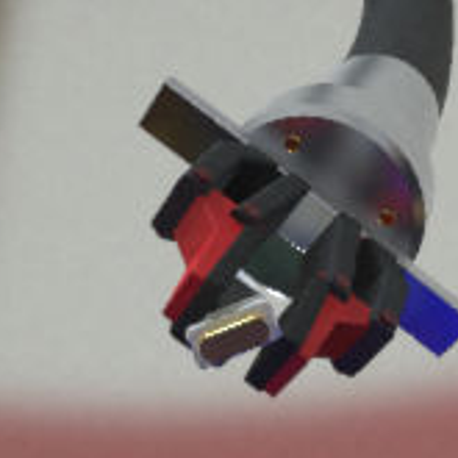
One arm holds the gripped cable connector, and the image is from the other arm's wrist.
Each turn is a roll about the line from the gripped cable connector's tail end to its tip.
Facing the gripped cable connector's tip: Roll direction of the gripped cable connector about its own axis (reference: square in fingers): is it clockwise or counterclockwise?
clockwise
